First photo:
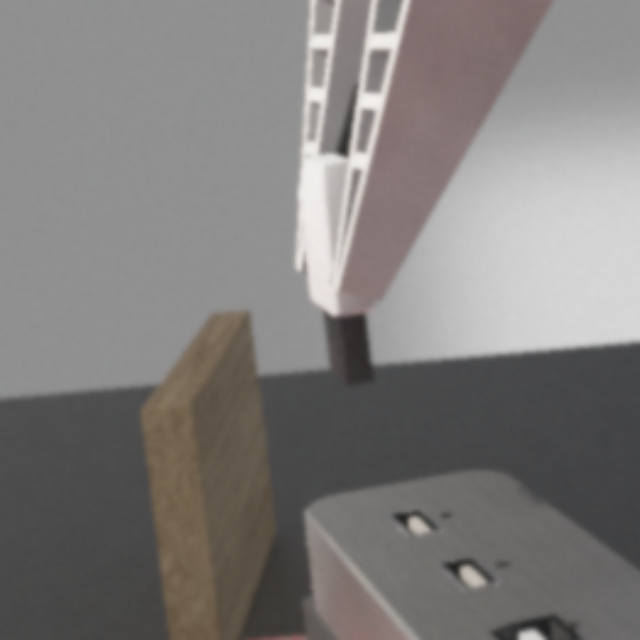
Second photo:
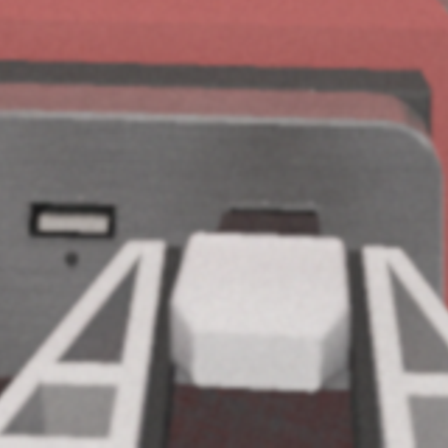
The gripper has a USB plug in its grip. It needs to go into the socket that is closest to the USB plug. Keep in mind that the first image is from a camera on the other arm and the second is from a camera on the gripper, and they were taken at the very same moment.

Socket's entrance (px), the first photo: (415, 521)
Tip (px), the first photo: (351, 376)
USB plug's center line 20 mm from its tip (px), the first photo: (337, 256)
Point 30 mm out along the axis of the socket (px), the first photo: (396, 345)
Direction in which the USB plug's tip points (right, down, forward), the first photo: [0.11, 0.98, 0.18]
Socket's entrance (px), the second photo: (272, 227)
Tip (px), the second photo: (270, 231)
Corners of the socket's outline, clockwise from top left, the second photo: (228, 207), (317, 210), (317, 246), (228, 243)
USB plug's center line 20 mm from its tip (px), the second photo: (263, 294)
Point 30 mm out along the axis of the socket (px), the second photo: (270, 313)
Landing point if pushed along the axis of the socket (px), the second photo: (272, 169)
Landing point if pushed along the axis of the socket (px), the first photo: (368, 530)
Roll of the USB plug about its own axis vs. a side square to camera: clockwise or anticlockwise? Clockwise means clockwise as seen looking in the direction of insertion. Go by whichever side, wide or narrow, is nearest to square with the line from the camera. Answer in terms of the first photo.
Anticlockwise
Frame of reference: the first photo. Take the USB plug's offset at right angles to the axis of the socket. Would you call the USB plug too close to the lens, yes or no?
Yes
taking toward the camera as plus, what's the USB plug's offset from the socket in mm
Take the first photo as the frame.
+2 mm
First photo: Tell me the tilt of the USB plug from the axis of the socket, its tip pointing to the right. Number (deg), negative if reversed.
0
